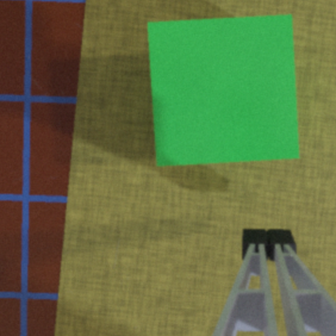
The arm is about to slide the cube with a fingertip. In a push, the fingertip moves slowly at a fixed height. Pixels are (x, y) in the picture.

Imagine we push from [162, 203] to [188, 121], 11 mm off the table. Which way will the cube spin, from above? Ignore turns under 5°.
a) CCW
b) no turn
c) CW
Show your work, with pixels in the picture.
In the picture, it goes mostly up.
The center of mass is at [228, 95].
The push's line passes left of the center of mass.
Pushing up, left of the center of mass, turns it clockwise.
Answer: c
